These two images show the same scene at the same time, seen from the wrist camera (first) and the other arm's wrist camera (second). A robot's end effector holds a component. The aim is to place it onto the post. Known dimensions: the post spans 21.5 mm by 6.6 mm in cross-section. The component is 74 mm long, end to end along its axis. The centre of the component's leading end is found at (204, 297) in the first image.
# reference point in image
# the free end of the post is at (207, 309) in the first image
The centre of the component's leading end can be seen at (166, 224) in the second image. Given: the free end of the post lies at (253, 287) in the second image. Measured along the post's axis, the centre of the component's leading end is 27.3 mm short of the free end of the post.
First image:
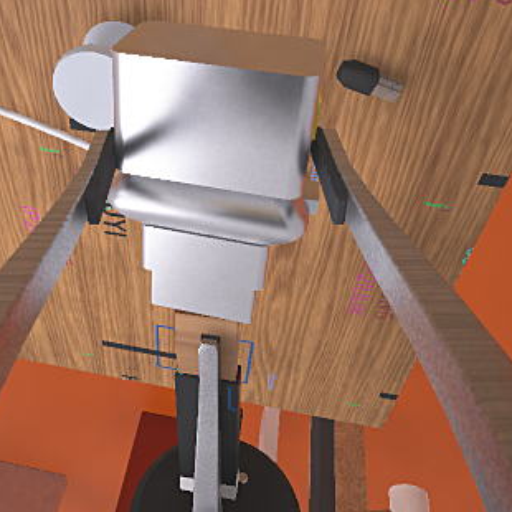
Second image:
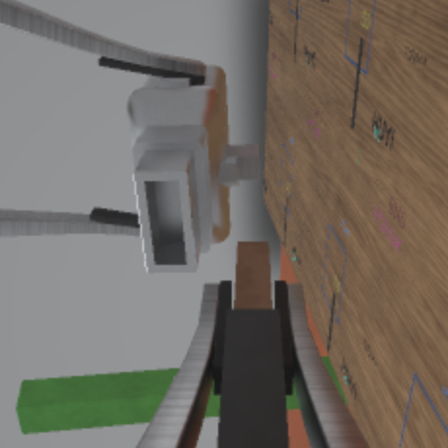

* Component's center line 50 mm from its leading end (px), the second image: (185, 155)

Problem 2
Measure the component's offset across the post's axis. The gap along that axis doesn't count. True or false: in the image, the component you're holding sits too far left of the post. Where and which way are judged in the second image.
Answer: True

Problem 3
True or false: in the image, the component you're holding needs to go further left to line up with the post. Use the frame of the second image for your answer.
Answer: False
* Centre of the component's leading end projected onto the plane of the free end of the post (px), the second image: (151, 272)

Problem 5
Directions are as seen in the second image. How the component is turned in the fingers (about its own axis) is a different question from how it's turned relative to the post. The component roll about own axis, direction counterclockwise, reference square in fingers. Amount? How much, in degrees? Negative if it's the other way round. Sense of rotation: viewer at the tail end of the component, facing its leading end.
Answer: -12
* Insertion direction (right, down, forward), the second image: [0.00, 0.49, -0.87]
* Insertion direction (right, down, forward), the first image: [0.02, 0.87, 0.48]
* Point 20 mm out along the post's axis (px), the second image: (253, 249)
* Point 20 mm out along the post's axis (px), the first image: (206, 264)

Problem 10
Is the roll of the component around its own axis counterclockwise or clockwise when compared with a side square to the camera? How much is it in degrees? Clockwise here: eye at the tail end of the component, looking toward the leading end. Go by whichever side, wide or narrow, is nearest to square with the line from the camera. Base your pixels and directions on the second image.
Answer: Clockwise, 20°
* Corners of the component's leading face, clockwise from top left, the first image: (163, 272), (257, 290), (250, 325), (150, 304)
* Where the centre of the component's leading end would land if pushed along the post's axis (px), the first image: (206, 363)

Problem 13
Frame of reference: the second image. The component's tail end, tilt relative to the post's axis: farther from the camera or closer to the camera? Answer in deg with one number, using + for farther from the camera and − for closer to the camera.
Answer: -4
